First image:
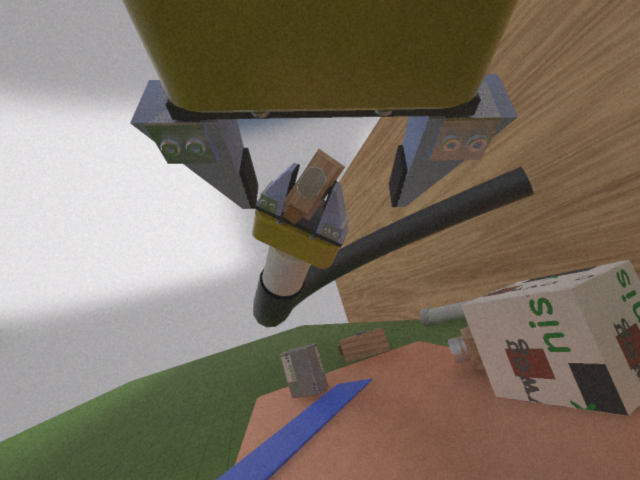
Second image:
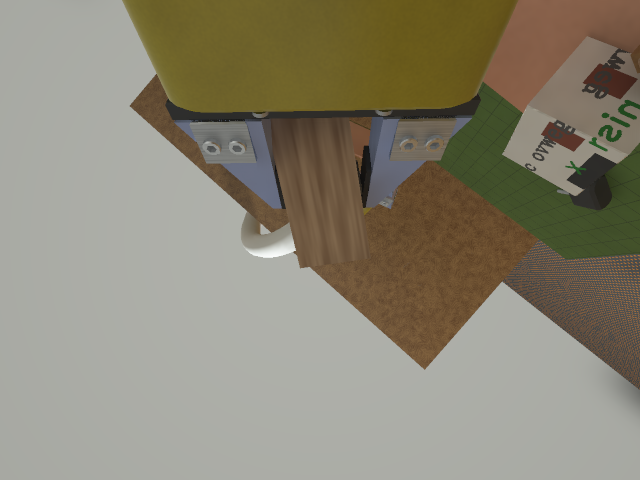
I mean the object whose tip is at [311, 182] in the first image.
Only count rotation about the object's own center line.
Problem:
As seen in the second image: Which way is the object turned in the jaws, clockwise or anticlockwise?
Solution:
Anticlockwise
